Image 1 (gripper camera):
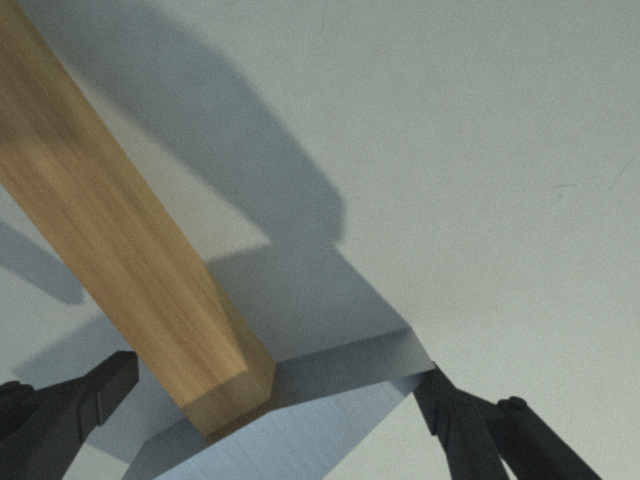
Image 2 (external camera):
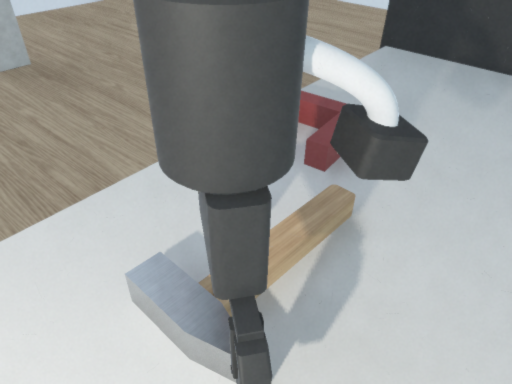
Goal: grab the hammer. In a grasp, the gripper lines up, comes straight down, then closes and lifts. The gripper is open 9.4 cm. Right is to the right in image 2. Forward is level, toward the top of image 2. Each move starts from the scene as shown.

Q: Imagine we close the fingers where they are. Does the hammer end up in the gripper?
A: No

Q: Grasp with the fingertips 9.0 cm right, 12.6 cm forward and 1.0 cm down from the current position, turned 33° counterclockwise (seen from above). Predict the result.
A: It swings in the fingers, since they grip too far from its center of mass.
